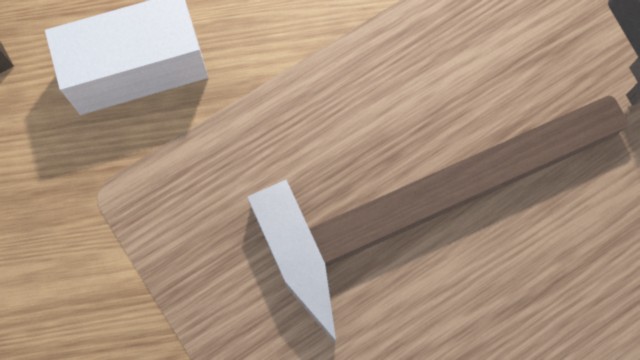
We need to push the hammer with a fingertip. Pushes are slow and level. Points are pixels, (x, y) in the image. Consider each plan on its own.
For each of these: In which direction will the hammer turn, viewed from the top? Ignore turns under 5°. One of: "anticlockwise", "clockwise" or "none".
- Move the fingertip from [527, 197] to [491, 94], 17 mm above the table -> anticlockwise
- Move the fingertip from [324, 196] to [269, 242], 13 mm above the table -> anticlockwise
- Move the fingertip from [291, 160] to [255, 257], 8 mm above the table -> anticlockwise
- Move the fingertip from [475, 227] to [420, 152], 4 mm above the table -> anticlockwise
